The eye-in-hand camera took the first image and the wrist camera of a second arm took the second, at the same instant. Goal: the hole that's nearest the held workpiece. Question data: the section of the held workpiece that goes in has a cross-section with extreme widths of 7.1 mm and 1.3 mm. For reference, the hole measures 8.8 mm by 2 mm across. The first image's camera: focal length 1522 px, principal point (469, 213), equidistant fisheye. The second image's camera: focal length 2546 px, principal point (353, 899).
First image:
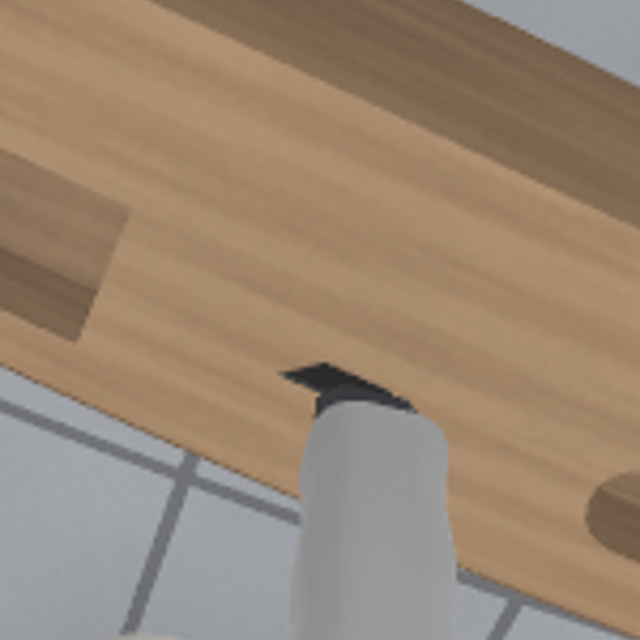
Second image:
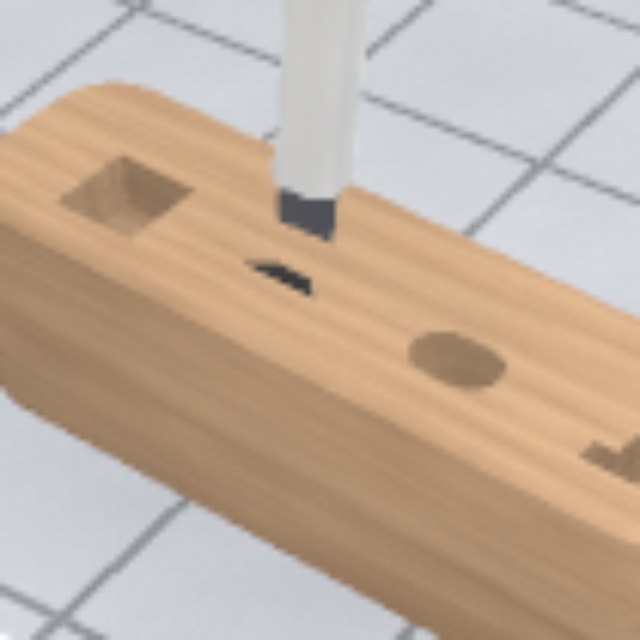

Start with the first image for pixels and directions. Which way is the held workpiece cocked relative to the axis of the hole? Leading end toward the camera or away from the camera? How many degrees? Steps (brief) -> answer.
Leading end at (373, 400)
20 mm back along its center line: (373, 596)
If it were straight, that would be at (331, 601)
The difference has a component of 12.5 px toward the camera
At about 14.7 px/mm, that's 12.5 / 14.7 = 0.9 mm
Its tail end leans asin(0.9 / 20) = 3° that way, so its leading end points away from the camera
Final answer: Away, 3°
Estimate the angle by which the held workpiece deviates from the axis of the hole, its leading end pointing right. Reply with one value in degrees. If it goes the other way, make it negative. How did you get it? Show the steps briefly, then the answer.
Leading end at (373, 400)
20 mm back along its center line: (373, 596)
If it were straight, that would be at (331, 601)
The difference has a component of 39.1 px right
At about 19.37 px/mm, that's 39.1 / 19.37 = 2.0 mm
Its tail end leans asin(2.0 / 20) = 6° that way, so its leading end points left
Final answer: -6
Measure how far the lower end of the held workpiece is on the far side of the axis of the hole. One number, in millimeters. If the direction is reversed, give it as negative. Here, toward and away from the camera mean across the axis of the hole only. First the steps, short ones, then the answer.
The first image: leading end at (373, 400), hole at (350, 390)
The second image: leading end at (307, 229), hole at (285, 275)
Let g be the gap along the axis, d the offset away from the first image's camera, and s the offset to the right in the first image
s ≈ 1.5 mm
In the first image it looks 0.3 mm out along the axis: 0.53 g + 0.85 d - 0.01 s = 0.3
In the second image it looks 4.8 mm out along the axis: 0.79 g - 0.54 d - 0.29 s = 4.8
Solving: g = 4.8 mm, d = -2.6 mm
Final answer: -2.6
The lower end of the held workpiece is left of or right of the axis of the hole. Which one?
Right
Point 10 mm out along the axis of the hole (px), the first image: (330, 475)
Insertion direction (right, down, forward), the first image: [0.05, -0.42, 0.91]
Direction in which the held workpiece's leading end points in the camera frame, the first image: [-0.05, -0.40, 0.92]
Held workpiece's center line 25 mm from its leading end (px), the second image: (325, 28)
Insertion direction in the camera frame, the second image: [0.02, 0.62, 0.79]
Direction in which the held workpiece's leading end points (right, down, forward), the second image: [-0.09, 0.61, 0.79]
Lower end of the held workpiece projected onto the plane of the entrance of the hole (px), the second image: (308, 264)
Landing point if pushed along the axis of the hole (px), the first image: (381, 361)
